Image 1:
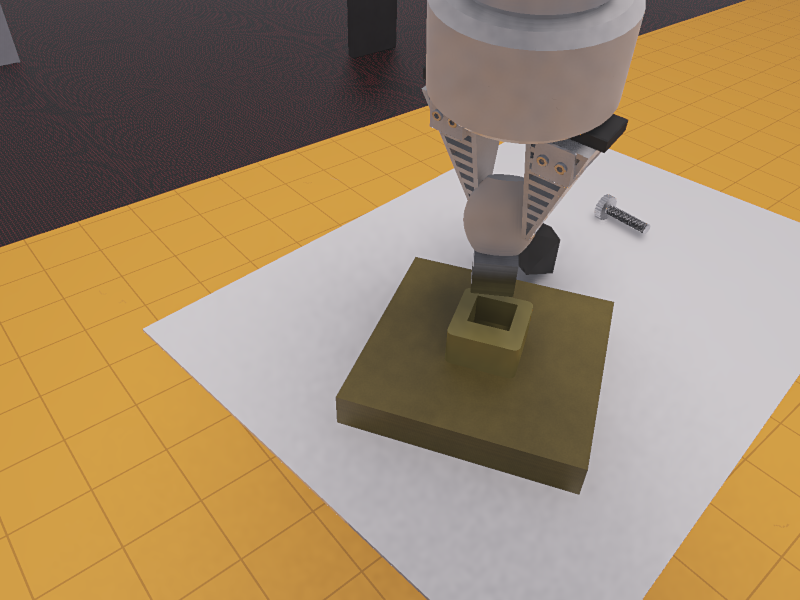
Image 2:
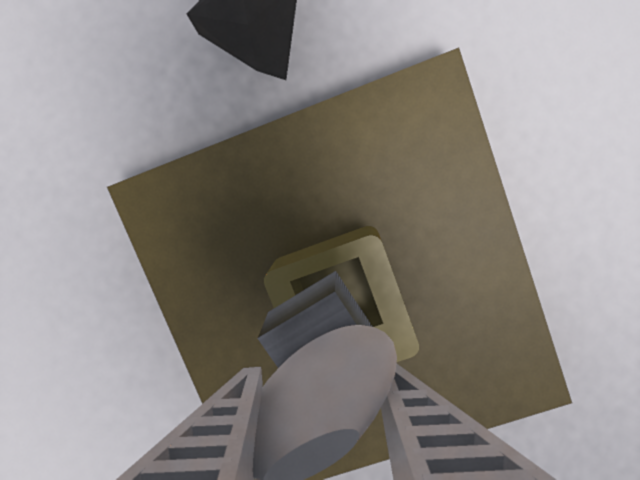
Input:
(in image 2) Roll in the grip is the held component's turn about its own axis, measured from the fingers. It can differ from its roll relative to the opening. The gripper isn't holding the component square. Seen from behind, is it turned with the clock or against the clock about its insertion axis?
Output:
It's turned against the clock.
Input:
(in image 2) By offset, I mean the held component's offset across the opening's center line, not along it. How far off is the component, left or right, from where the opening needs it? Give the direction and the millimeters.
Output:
3.1 mm left
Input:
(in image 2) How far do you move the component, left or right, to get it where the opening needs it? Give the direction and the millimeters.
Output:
3.1 mm right
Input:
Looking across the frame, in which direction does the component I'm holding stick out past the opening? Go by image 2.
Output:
To the left.
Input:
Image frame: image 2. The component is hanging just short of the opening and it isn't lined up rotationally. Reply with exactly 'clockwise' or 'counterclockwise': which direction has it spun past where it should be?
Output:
counterclockwise
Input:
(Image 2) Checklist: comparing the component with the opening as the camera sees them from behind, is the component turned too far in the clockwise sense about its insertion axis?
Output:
No
